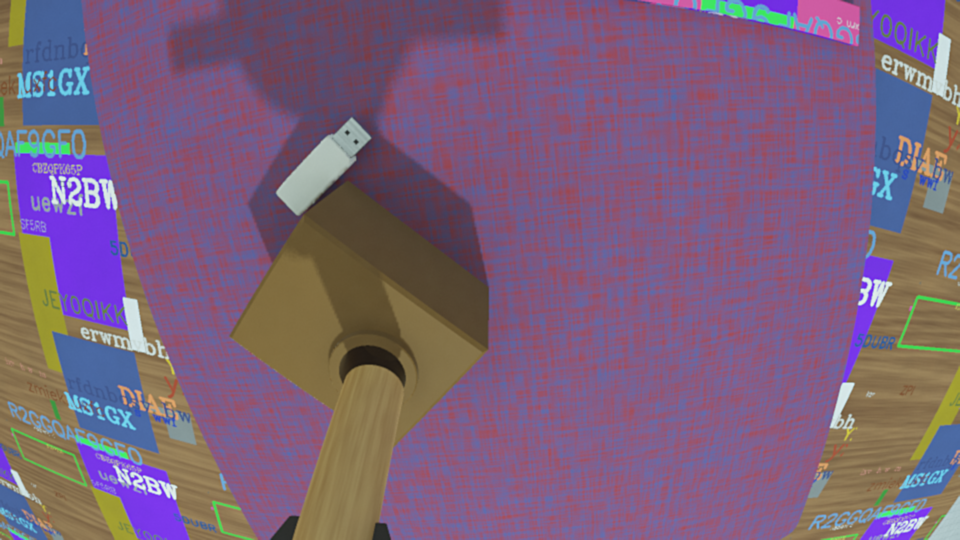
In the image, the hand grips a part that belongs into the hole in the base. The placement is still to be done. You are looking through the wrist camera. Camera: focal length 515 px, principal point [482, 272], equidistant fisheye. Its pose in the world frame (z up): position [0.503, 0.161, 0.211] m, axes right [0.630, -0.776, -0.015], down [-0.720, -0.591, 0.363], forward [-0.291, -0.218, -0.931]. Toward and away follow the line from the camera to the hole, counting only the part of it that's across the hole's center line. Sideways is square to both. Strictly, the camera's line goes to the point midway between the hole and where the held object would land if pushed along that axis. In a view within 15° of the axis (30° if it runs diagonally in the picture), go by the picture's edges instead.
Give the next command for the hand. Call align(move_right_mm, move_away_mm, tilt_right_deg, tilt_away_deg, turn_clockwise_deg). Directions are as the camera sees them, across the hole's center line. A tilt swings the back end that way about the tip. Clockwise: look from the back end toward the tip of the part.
align(-2.1, 4.7, -3, -6, 0)
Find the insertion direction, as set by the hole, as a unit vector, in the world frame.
[0.00, 0.00, -1.00]
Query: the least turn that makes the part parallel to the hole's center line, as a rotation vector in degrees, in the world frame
[-4, 5, 0]
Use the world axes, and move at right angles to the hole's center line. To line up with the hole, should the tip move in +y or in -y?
+y
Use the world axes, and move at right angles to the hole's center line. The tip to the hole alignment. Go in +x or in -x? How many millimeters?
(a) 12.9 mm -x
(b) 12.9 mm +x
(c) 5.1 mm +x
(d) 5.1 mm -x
d
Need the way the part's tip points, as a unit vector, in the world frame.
[0.08, 0.07, -0.99]
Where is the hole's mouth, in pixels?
[372, 375]
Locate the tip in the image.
[374, 386]
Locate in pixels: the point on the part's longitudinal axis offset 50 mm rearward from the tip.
[342, 508]
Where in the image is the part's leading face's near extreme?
[381, 367]
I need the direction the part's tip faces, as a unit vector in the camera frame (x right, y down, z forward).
[0.01, -0.46, 0.89]
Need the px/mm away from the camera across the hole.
2.3
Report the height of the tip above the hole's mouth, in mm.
12.3 mm
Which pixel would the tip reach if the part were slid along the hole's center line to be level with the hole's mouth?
[381, 367]
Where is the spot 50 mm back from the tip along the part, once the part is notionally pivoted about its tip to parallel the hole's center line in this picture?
[337, 494]
